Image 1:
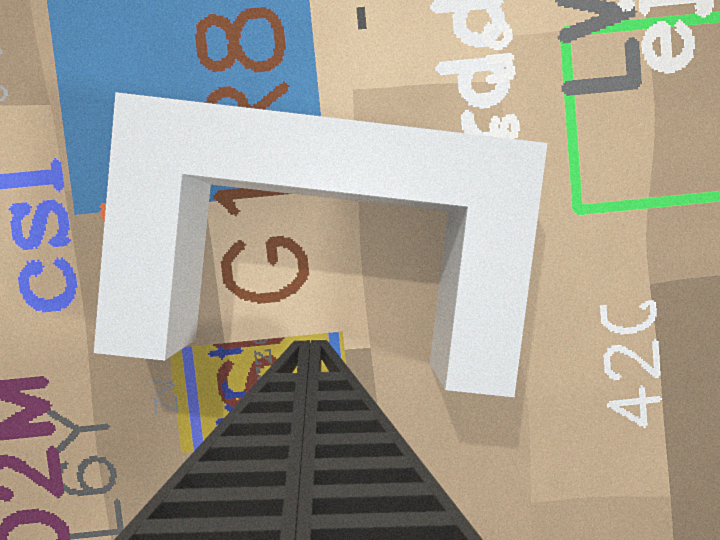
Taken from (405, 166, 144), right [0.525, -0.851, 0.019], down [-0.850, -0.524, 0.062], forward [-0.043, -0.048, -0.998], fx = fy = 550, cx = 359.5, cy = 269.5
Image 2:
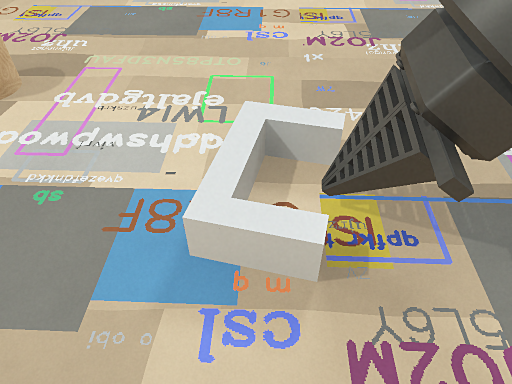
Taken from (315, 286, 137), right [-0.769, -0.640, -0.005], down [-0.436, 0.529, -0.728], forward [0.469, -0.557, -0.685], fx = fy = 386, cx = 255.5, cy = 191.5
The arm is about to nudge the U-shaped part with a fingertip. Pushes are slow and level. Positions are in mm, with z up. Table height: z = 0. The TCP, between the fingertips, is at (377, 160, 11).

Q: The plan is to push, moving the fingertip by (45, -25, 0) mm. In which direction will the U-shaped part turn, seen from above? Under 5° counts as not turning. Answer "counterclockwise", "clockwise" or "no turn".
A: counterclockwise

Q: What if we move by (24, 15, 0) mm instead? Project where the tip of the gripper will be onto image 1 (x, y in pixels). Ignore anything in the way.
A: (309, 231)

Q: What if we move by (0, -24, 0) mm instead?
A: (395, 398)
